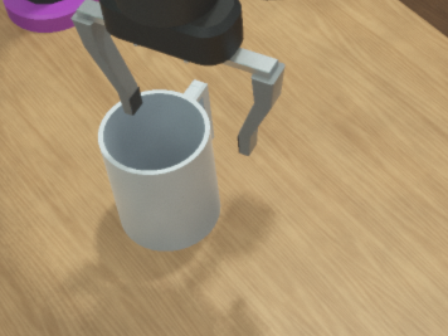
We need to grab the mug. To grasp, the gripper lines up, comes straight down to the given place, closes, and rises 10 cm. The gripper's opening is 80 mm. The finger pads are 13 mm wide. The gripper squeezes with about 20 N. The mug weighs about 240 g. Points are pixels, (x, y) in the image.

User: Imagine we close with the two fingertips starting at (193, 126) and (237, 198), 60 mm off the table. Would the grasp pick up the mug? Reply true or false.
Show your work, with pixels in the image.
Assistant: Way in: a finger hits the mug at (184, 95).
Answer: false
